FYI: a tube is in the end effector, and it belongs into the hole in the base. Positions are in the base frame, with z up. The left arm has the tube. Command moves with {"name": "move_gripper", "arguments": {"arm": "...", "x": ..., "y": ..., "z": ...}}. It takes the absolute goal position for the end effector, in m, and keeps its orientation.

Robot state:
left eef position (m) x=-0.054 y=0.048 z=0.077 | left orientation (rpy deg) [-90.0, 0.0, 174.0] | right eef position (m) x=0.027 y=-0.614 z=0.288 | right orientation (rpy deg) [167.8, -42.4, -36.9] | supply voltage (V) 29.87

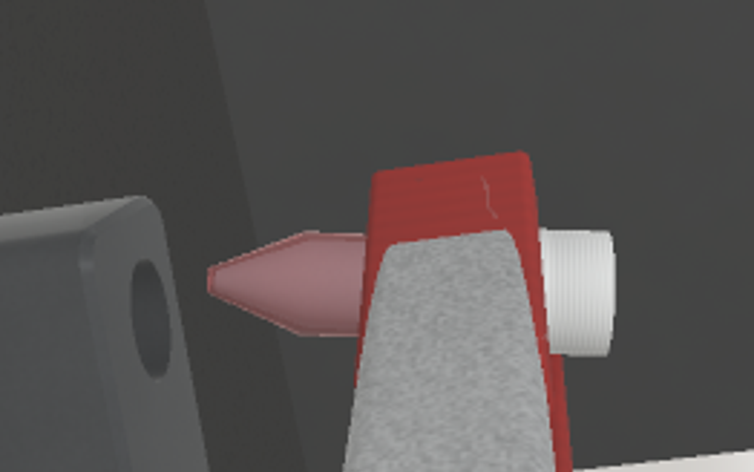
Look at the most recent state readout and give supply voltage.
29.87 V
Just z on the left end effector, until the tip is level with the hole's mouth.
{"name": "move_gripper", "arguments": {"arm": "left", "x": -0.054, "y": 0.048, "z": 0.070}}
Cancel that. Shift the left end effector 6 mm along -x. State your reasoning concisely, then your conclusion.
Now at x=-0.054 y=0.048 z=0.077
Move by x=-0.006 y=0.000 z=0.000
x: -0.054 - 0.006 = -0.060
y: 0.048 + 0.000 = 0.048
z: 0.077 + 0.000 = 0.077
Final answer: {"name": "move_gripper", "arguments": {"arm": "left", "x": -0.060, "y": 0.048, "z": 0.077}}
